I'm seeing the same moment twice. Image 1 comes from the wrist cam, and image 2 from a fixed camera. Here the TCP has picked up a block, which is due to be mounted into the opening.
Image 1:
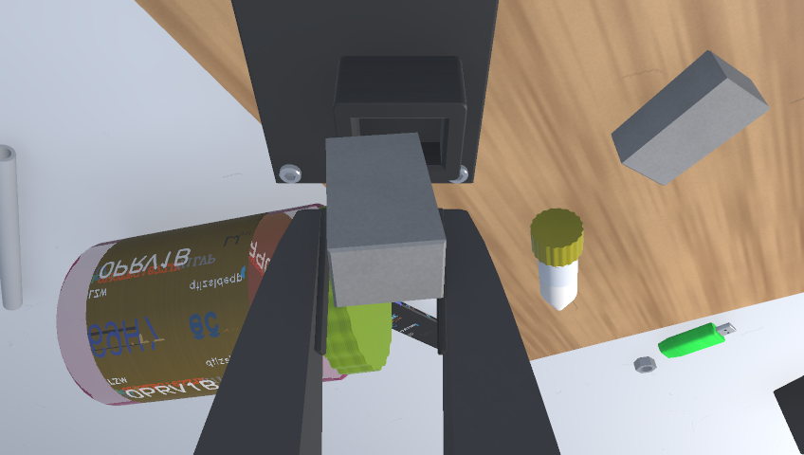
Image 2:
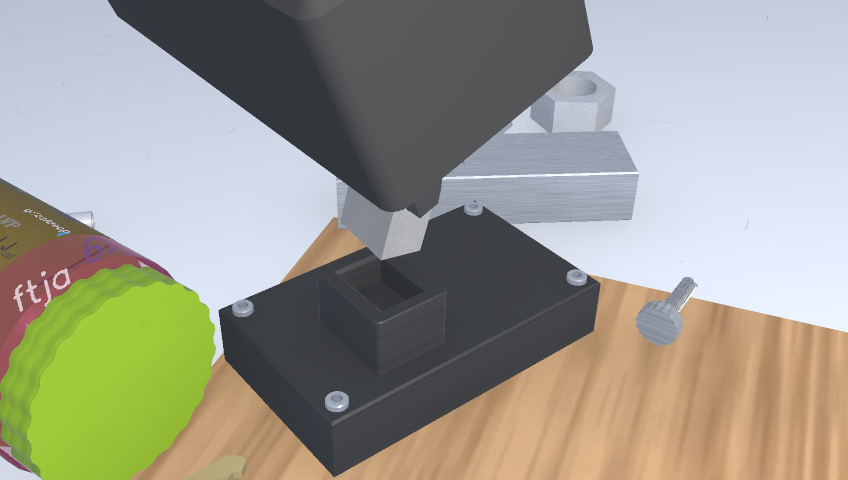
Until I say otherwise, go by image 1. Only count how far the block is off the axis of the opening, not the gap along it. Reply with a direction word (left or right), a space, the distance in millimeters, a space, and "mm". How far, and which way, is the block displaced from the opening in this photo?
left 6.2 mm
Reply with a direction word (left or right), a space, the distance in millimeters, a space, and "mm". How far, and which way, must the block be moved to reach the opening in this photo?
right 6.2 mm
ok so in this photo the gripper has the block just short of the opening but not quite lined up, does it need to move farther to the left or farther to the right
farther to the right
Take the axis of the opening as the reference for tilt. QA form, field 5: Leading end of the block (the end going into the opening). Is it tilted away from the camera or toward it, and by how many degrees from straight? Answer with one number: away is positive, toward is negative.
11°
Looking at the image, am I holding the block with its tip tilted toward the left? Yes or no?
Yes
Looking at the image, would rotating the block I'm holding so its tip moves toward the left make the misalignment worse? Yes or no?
Yes
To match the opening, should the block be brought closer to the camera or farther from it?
Farther
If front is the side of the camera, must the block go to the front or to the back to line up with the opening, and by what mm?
To the back, 3.8 mm.
